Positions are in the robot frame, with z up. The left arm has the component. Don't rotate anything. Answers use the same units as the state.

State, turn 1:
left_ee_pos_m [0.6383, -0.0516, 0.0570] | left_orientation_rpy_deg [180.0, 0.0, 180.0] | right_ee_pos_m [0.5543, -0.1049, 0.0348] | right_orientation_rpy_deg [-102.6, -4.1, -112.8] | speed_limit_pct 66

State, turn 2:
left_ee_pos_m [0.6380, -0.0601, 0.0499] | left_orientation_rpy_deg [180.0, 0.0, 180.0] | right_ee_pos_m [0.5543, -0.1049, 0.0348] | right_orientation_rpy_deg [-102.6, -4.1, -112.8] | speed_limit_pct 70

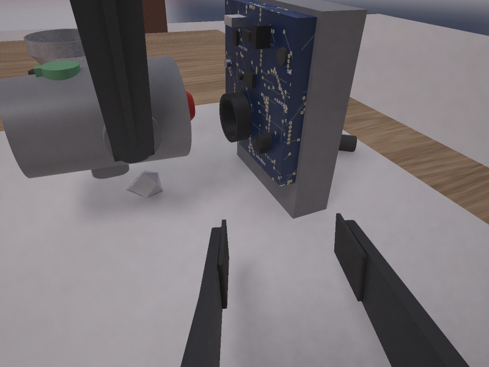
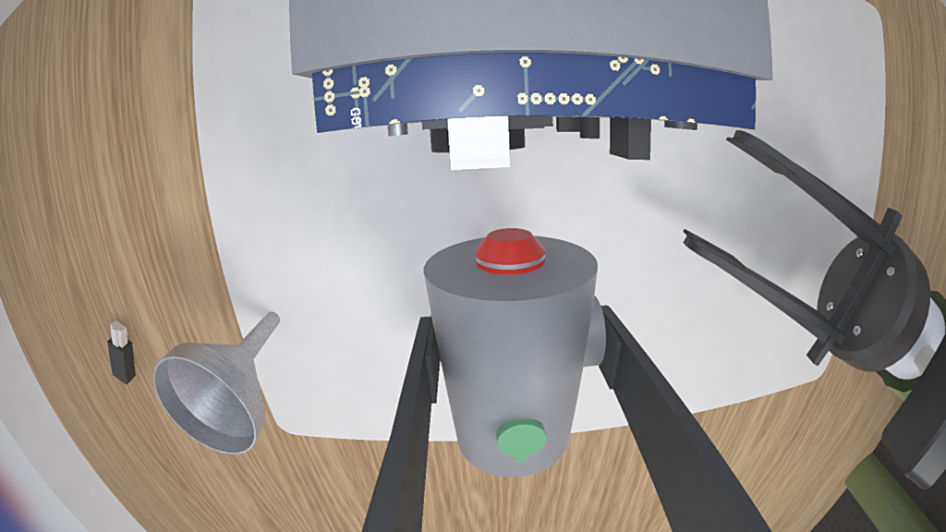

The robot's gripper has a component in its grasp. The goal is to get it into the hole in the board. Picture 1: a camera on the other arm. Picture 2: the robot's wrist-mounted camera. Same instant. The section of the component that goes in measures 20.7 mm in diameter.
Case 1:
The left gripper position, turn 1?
[0.6383, -0.0516, 0.0570]

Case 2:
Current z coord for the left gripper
0.0499

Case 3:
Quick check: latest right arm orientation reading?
[-102.6, -4.1, -112.8]
